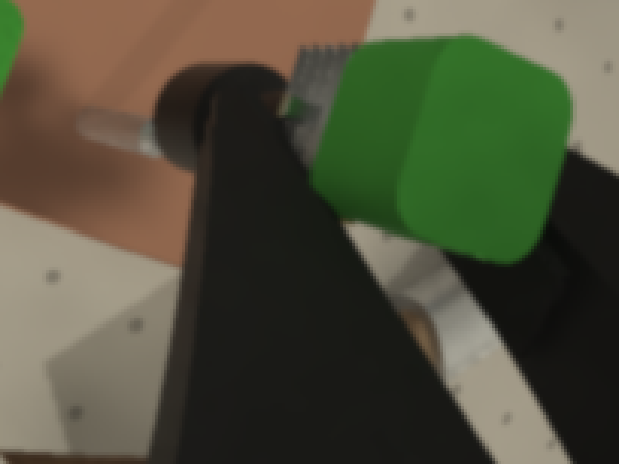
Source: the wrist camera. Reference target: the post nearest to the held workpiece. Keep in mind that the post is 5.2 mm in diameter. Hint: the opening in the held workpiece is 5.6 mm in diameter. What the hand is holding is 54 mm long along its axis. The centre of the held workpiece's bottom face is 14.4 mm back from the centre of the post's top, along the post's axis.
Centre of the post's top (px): [159, 138]
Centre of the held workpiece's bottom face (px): [202, 118]
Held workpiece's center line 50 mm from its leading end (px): [457, 148]
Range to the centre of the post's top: 13.8 cm
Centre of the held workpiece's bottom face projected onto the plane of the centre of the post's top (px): [160, 111]
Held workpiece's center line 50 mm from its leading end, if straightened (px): [457, 152]
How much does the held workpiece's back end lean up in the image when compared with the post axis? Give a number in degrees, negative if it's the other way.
0
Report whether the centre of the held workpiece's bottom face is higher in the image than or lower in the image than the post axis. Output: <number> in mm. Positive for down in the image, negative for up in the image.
-3.6
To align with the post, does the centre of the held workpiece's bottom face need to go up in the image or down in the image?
Down
